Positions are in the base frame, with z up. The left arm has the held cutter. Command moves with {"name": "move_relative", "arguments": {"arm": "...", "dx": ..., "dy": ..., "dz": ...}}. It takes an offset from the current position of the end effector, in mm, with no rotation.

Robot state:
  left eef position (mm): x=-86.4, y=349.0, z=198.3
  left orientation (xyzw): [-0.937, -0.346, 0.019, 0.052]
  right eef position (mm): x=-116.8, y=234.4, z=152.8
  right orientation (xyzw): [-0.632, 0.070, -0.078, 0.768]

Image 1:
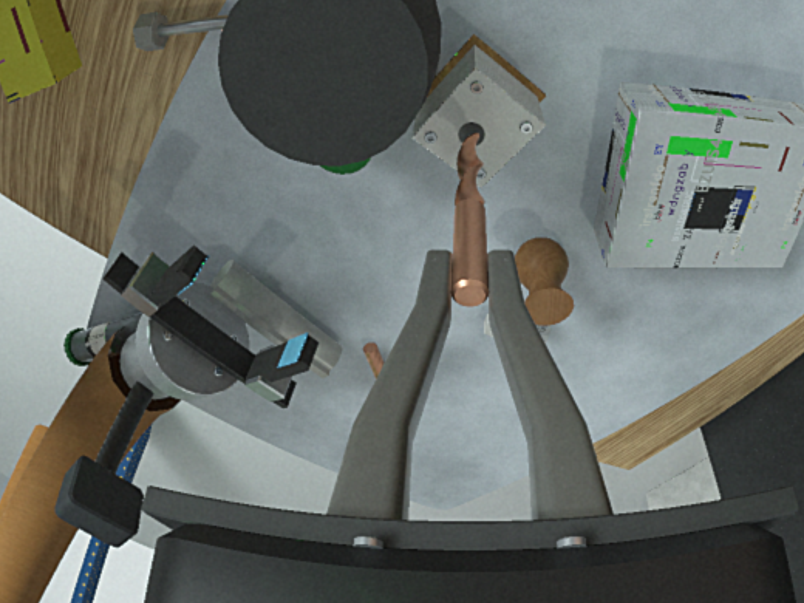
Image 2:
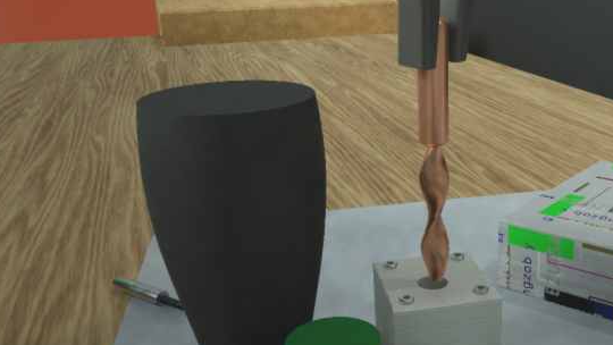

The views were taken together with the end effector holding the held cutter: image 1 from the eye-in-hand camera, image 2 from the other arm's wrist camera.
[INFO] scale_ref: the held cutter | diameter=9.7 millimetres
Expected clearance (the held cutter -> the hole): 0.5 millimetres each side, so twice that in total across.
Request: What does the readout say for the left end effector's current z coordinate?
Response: 198.3 mm
